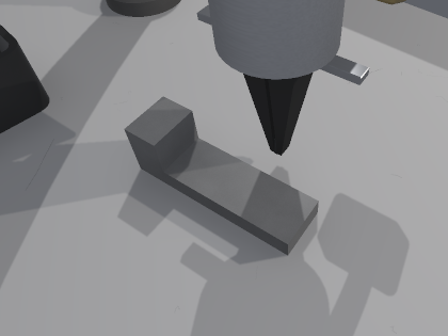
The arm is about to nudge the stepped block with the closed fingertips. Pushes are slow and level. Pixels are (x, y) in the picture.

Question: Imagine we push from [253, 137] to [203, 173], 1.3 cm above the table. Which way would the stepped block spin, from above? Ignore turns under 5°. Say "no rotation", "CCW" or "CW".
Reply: no rotation
